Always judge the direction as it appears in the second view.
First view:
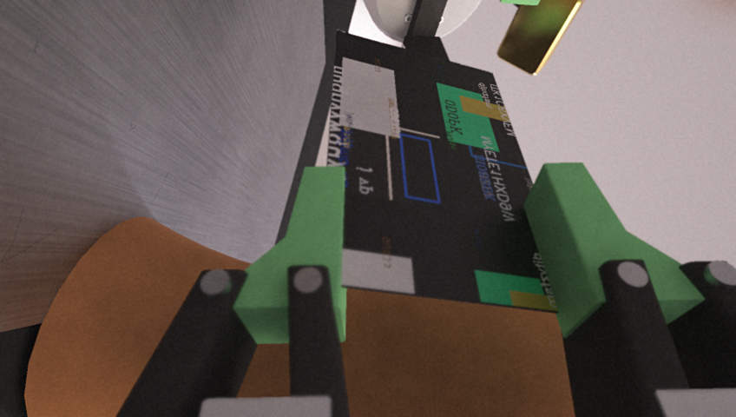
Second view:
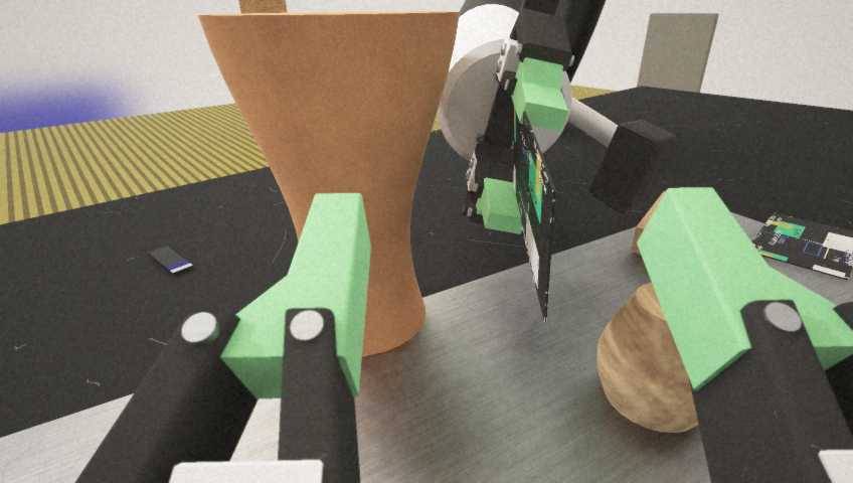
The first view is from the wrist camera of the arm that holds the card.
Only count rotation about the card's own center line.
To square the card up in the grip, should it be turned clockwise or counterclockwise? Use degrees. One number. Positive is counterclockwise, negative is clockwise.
-17.0
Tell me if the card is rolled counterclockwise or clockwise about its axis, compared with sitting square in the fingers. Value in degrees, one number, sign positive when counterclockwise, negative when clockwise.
17.0
